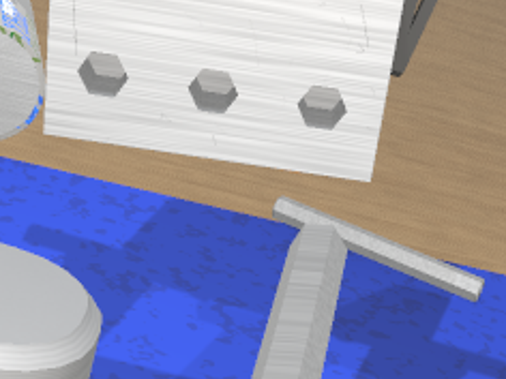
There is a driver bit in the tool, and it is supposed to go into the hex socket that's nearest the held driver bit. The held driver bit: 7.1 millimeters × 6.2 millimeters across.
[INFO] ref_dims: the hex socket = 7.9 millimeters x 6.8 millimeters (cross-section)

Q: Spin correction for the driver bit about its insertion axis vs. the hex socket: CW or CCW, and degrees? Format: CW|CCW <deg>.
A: CW 7
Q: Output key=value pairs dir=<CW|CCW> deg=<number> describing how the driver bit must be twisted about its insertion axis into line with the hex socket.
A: dir=CW deg=7
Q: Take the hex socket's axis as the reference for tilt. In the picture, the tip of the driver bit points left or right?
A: right
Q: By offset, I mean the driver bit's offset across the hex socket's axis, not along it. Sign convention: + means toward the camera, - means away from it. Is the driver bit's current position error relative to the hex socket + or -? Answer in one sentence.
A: The error is +.
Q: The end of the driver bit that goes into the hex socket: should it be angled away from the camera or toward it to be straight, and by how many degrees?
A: Toward the camera, 3°
